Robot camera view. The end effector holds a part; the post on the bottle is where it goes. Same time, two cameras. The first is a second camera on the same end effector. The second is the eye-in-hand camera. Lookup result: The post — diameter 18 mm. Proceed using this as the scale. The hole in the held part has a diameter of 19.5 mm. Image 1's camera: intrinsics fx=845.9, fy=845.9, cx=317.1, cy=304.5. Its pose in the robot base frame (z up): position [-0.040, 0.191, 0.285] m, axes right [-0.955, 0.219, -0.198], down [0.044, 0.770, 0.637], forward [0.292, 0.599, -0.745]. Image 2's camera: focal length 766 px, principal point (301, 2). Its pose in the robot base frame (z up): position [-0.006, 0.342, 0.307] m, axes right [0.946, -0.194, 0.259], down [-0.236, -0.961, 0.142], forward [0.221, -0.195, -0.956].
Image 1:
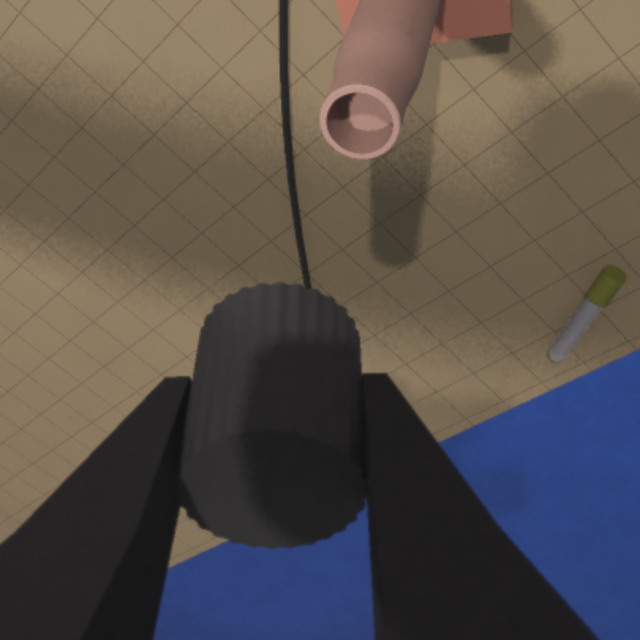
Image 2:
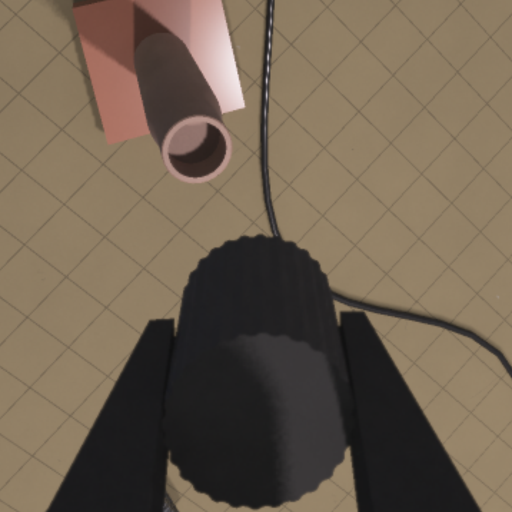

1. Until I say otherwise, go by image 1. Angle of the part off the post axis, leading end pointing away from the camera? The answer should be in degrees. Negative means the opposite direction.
3

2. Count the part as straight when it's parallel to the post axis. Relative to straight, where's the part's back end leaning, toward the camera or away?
It's leaning toward the camera.
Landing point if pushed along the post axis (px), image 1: (358, 117)
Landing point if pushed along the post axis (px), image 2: (198, 155)
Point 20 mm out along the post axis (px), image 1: (343, 171)
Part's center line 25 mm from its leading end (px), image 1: (272, 476)
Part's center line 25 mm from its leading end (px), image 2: (259, 408)
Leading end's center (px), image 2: (257, 305)
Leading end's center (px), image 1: (280, 344)
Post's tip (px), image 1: (359, 123)
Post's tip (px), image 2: (197, 149)
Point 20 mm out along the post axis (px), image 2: (208, 178)

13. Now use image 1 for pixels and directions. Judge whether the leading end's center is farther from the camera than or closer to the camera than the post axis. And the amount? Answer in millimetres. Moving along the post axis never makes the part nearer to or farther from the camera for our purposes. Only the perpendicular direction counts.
Closer, 1.4 mm

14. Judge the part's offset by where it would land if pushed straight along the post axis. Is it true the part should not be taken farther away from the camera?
No

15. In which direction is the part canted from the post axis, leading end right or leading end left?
Left

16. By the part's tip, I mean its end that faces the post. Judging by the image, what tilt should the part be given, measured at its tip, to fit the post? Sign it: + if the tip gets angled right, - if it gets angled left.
11°
